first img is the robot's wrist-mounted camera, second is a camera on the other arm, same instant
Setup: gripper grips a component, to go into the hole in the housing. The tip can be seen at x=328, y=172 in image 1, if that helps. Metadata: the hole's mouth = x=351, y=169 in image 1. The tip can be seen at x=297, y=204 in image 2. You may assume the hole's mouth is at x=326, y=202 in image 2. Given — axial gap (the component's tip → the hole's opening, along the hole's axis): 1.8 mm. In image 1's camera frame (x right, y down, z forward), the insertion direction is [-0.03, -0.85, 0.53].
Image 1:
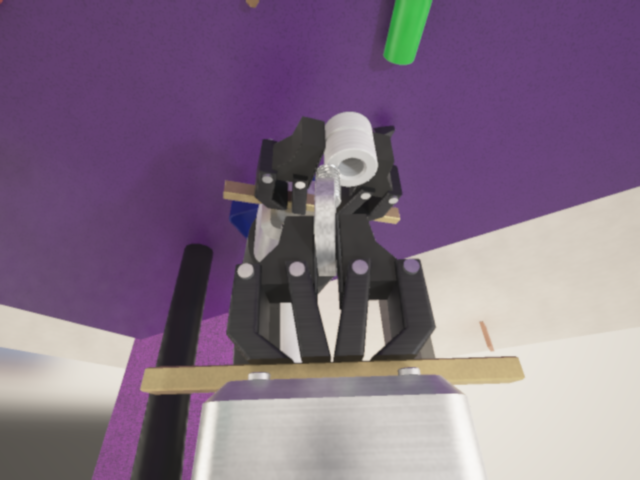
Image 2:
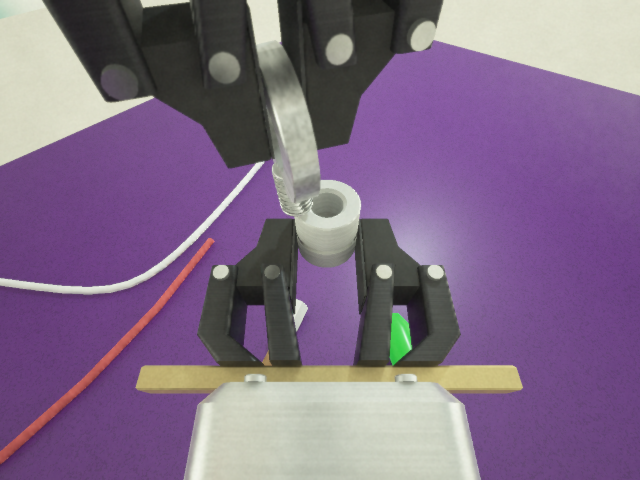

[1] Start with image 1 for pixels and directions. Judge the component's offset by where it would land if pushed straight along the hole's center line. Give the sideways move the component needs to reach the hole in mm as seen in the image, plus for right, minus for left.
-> +9 mm

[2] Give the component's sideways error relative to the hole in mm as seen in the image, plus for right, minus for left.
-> -9 mm

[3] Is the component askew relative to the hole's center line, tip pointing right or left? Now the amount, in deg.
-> 3° right

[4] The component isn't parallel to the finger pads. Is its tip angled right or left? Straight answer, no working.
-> Right

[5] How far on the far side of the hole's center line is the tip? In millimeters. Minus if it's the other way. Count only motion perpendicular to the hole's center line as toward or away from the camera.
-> -1

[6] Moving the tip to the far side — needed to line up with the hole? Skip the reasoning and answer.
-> Yes
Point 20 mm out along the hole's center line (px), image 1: x=355, y=208
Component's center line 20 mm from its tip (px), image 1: x=327, y=212
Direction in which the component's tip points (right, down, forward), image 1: [0.03, -0.84, 0.54]
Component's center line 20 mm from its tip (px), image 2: x=287, y=152
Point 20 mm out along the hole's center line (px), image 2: x=327, y=150
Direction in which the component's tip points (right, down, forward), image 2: [0.07, 0.57, 0.82]
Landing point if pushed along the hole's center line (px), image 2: x=297, y=208
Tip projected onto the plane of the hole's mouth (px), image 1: x=327, y=169

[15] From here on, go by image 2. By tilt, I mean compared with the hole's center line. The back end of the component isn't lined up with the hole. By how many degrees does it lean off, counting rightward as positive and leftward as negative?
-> -3°
